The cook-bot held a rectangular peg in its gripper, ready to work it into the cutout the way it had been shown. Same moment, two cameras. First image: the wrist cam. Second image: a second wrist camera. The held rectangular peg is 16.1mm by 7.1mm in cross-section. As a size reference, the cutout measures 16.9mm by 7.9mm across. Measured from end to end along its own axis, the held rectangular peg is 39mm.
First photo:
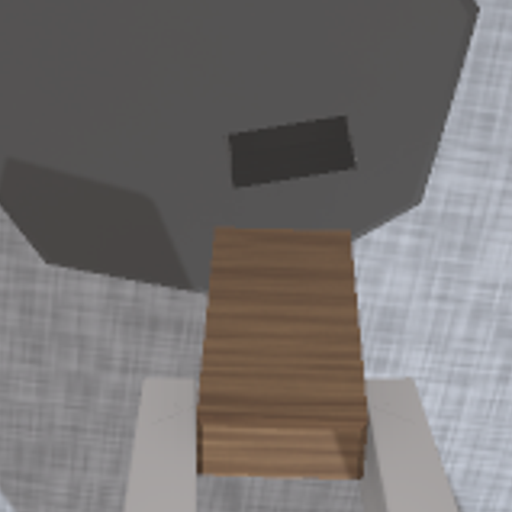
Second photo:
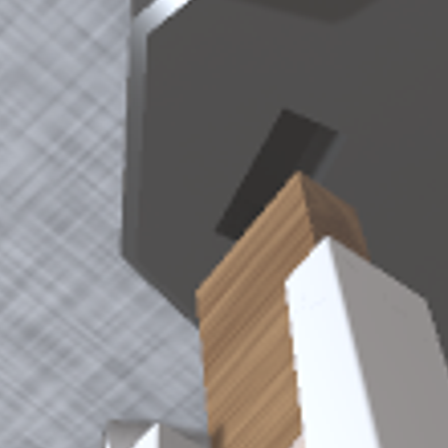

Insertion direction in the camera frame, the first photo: [0.03, -0.44, 0.90]
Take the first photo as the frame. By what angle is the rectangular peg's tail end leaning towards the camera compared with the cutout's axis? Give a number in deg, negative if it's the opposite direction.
-0.2
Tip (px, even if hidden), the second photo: [274, 247]
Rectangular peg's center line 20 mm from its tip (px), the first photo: [281, 342]
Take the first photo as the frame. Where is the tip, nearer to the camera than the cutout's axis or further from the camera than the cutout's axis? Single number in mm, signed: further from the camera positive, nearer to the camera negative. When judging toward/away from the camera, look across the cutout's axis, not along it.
3.8
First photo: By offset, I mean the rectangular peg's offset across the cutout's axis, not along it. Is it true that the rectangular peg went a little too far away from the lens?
Yes
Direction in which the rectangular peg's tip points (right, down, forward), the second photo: [-0.01, -0.39, 0.92]
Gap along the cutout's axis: 20.6 mm
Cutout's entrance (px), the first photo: [290, 152]
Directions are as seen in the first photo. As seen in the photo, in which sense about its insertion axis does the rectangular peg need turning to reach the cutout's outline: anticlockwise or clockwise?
anticlockwise
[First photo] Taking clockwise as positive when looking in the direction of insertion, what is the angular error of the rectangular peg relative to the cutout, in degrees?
10.8°
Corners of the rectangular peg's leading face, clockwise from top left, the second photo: [298, 176], [344, 207], [251, 315], [206, 286]
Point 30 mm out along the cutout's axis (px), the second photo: [301, 334]
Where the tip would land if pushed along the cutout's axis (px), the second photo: [262, 152]
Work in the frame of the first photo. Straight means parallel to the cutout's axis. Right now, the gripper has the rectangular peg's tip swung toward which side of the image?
Right
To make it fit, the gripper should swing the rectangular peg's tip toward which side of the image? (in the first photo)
Left
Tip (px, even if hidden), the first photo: [281, 252]
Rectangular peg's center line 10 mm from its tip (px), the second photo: [283, 297]
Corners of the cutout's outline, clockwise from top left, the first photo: [222, 135], [348, 114], [356, 168], [232, 188]
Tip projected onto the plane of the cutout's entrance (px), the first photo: [274, 179]
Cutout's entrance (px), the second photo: [280, 184]
